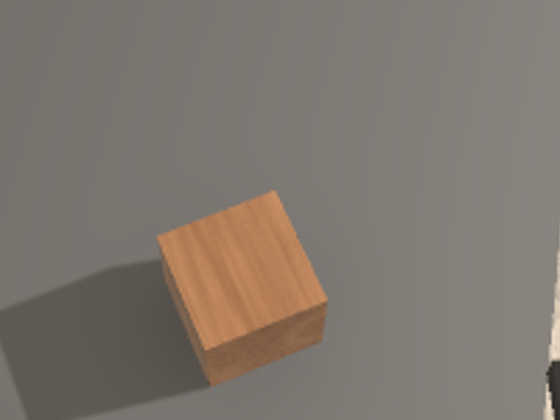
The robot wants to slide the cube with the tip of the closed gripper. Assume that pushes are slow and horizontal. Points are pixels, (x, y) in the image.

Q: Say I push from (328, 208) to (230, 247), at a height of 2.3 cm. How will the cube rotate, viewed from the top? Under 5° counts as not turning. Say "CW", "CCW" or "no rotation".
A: CCW

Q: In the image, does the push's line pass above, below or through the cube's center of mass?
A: Above it

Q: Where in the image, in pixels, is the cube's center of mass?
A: (242, 290)

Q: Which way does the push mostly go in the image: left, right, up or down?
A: left
